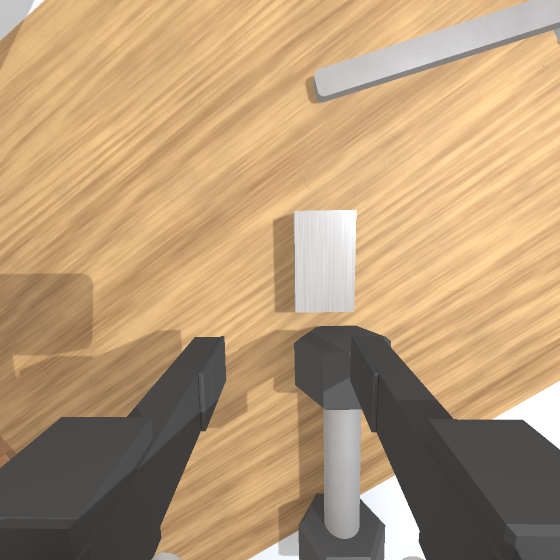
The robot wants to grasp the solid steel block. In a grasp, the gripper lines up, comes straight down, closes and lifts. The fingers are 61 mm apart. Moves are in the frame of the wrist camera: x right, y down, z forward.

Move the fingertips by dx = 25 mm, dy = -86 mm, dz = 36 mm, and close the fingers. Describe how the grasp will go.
It's held firmly, and lifts cleanly.

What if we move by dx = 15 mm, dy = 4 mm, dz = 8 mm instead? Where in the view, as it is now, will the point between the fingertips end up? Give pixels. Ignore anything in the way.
(316, 362)

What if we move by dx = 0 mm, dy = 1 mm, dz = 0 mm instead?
(287, 360)

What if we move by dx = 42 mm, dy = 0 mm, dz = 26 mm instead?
(360, 346)

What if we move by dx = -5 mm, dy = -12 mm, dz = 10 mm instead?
(278, 330)
